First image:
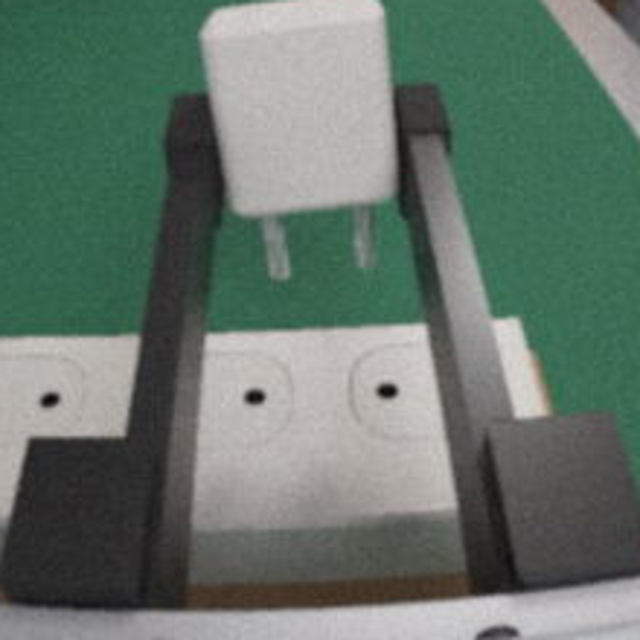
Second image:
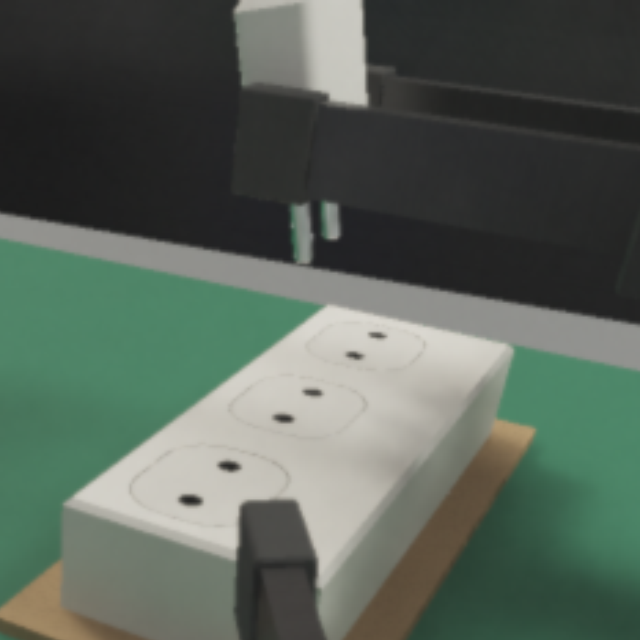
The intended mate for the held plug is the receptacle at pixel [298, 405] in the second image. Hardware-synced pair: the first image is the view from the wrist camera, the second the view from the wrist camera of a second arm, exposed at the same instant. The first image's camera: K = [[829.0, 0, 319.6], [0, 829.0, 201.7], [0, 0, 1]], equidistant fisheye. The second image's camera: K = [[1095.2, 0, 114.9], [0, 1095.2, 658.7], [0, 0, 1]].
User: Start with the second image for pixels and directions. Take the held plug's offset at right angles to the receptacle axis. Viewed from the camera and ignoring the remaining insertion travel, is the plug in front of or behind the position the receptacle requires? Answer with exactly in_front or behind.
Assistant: behind
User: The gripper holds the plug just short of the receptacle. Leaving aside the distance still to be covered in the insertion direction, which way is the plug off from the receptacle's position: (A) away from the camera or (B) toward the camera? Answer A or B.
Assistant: A
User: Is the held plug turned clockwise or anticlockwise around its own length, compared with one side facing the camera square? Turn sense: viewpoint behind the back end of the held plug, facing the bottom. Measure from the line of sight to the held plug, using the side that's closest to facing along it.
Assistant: clockwise
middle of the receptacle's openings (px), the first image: (214, 398)
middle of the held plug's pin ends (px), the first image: (324, 270)
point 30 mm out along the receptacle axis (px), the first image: (197, 307)
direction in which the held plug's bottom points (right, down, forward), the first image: [0.12, 0.90, 0.42]
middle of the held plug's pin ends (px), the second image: (318, 248)
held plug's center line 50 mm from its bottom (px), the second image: (300, 22)
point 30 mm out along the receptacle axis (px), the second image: (317, 282)
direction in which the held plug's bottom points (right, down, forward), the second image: [0.18, 0.81, 0.56]
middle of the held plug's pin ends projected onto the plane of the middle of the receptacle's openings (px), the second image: (301, 362)
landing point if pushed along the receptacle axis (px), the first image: (327, 361)
